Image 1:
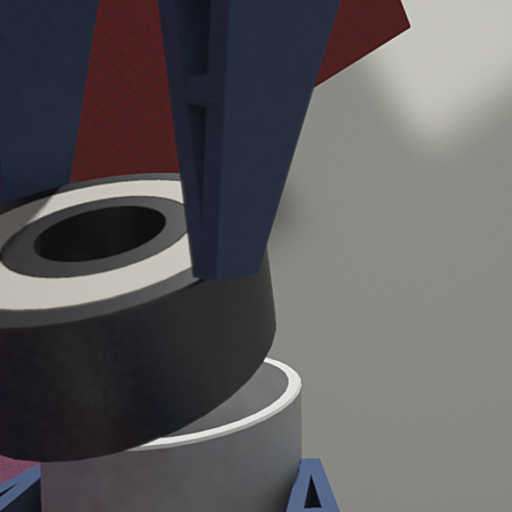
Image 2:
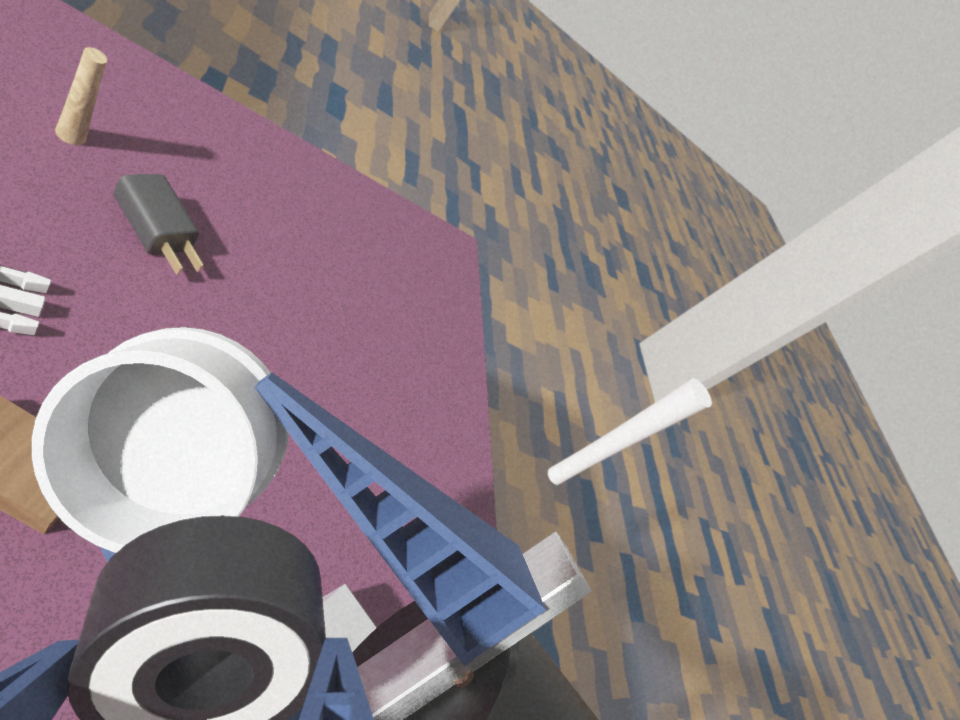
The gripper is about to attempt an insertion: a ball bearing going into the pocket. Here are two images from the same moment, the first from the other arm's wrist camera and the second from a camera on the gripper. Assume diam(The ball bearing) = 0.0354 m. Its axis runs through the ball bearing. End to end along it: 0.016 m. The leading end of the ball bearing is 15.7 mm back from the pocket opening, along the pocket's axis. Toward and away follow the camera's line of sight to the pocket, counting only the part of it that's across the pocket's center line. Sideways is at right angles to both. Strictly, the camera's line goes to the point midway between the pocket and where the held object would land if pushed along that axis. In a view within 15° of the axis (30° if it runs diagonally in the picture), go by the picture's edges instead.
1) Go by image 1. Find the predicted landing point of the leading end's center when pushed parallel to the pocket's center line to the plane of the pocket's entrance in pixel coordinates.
[134, 464]
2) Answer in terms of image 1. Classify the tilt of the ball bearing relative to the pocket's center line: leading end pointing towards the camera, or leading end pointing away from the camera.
Away
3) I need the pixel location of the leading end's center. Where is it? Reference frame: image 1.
[132, 342]
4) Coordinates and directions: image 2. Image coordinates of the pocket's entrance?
[145, 458]
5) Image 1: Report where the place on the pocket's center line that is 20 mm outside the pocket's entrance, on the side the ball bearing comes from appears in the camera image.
[179, 274]
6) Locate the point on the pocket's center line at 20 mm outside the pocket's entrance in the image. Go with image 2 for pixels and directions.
[90, 500]
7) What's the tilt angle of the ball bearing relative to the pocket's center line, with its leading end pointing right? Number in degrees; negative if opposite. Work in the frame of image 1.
9
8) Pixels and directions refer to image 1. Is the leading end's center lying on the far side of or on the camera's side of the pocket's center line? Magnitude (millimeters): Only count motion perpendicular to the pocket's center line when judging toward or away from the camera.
Camera's side, 24 mm
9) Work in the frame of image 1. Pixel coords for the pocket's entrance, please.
[181, 390]
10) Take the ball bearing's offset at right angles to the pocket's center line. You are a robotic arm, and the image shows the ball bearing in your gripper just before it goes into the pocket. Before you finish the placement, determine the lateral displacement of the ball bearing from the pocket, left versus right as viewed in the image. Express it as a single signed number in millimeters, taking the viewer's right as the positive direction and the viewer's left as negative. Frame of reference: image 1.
-6 mm
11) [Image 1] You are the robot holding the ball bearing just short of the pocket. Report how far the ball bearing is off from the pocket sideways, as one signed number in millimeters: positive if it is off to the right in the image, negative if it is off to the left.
-6 mm
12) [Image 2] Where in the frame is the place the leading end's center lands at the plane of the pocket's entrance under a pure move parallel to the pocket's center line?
[239, 551]
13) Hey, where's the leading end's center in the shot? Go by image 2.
[213, 595]
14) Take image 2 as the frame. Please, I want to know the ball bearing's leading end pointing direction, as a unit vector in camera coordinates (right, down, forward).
[-0.27, -0.49, 0.83]
